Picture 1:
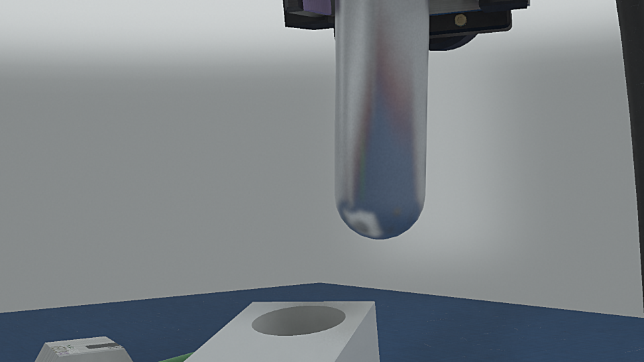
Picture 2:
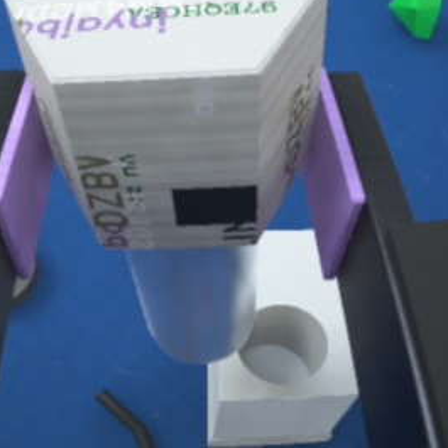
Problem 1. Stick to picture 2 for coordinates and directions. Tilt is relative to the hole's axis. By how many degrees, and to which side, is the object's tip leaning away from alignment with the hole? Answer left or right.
5 degrees, right
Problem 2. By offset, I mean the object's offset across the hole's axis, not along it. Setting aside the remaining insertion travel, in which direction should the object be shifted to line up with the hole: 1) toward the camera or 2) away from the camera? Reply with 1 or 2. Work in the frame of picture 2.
2
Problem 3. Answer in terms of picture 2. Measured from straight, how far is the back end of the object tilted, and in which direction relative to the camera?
2°, toward the camera
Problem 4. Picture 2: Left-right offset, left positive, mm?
25 mm
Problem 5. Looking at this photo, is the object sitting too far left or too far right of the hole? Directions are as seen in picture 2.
It's sitting too far left.
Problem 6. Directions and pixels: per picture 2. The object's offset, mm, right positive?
-25 mm
